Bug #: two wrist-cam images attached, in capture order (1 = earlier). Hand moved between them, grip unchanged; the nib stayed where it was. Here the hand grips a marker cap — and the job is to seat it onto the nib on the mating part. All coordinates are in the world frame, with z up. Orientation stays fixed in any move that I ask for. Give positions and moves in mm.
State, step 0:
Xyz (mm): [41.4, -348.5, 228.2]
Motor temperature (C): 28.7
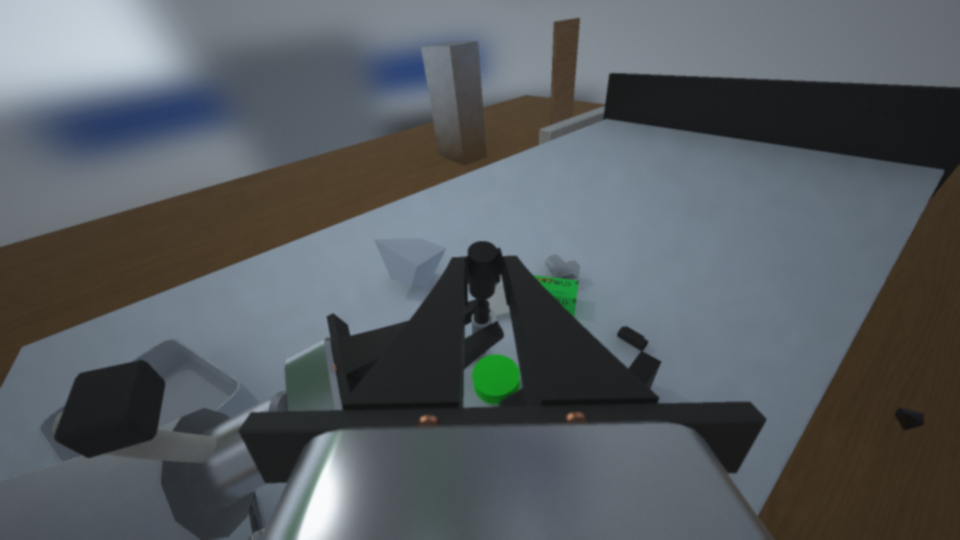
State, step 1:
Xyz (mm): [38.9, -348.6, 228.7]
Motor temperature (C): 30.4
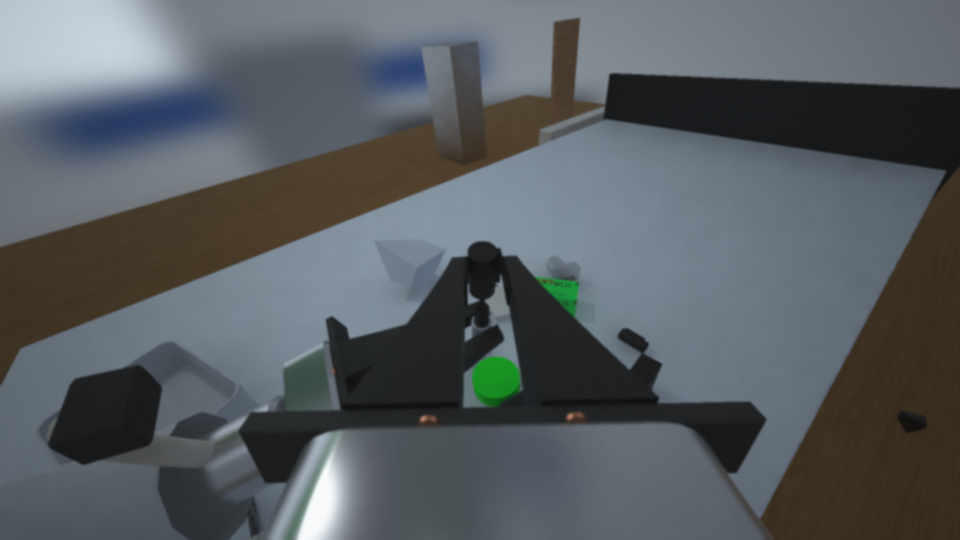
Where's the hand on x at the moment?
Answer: 38.9 mm

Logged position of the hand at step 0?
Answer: [41.4, -348.5, 228.2]
